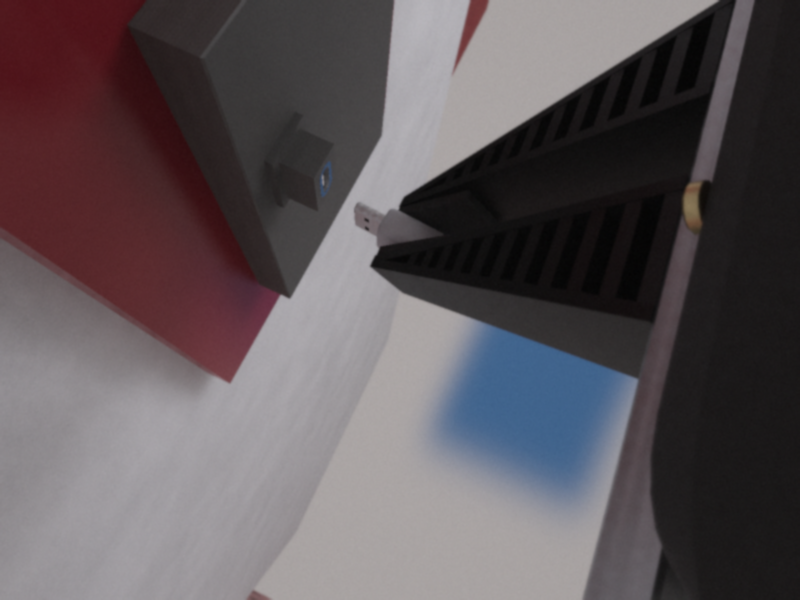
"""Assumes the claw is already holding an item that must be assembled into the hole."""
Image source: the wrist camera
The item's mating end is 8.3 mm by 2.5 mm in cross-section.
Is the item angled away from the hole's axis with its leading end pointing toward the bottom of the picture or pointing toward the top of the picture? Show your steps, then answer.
Leading end at [356, 213]
10 mm back along its center line: [396, 233]
If it were straight, that would be at [397, 232]
The difference has a component of 2.2 px toward the bottom of the picture
At about 4.59 px/mm, that's 2.2 / 4.59 = 0.5 mm
Its tail end leans asin(0.5 / 10) = 3° that way, so its leading end points toward the top of the picture
Answer: up

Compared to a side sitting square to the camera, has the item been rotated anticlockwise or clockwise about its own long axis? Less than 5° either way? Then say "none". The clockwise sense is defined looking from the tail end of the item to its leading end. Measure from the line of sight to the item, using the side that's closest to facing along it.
clockwise

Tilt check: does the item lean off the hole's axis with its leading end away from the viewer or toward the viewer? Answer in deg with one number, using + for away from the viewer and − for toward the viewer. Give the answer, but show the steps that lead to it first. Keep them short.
Leading end at [356, 213]
10 mm back along its center line: [396, 233]
If it were straight, that would be at [397, 232]
The difference has a component of 0.5 px toward the viewer
At about 0.5 px/mm, that's 0.5 / 0.5 = 1.0 mm
Its tail end leans asin(1.0 / 10) = 6° that way, so its leading end points away from the viewer
Answer: 6

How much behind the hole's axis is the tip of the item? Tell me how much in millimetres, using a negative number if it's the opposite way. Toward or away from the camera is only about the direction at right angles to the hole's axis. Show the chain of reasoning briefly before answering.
Leading end at [356, 213], hole at [325, 179]
Gap along the axis ≈ 9.1 mm
Pushed straight in, it lands at [319, 196]
Its miss has a component of 1.1 px away from the viewer
Scale that way ≈ 1.21 px/mm
Offset = 1.1 / 1.21 = 0.9 mm
Answer: 0.9
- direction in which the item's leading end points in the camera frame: [-0.87, -0.47, 0.15]
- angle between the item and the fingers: 49°
